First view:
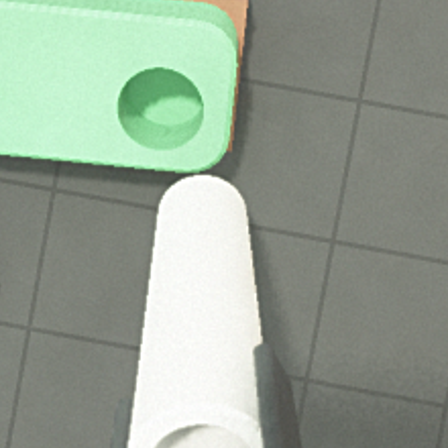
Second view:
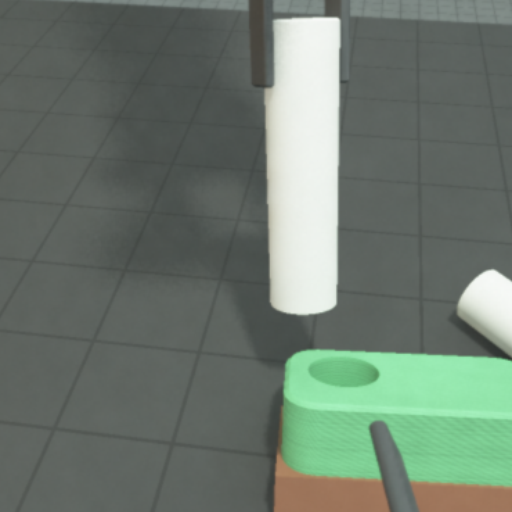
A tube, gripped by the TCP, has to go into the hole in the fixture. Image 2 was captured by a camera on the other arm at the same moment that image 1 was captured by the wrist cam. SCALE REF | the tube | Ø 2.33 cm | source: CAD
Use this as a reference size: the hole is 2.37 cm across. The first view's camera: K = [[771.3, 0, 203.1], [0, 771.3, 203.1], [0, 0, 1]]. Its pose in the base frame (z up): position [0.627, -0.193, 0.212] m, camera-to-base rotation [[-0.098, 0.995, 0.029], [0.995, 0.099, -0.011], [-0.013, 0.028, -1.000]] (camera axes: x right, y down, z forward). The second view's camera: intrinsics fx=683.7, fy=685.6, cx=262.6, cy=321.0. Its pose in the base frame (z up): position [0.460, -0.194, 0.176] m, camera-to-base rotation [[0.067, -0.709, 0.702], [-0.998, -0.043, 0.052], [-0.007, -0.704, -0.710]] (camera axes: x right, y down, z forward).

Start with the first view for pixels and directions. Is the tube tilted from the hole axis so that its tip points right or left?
Left
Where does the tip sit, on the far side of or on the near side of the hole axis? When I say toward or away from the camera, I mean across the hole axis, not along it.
Far side
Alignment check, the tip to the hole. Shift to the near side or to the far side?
Near side
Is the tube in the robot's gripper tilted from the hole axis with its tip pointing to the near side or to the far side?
Far side
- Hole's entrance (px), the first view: [160, 110]
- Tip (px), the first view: [202, 216]
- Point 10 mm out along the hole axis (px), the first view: [156, 122]
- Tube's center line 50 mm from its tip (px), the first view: [202, 319]
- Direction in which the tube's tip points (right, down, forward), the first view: [0.00, -0.41, 0.91]
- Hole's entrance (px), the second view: [343, 371]
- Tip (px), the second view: [303, 301]
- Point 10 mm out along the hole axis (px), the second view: [345, 343]
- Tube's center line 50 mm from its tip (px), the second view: [302, 159]
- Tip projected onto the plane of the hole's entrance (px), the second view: [301, 342]
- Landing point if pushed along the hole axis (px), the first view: [205, 191]
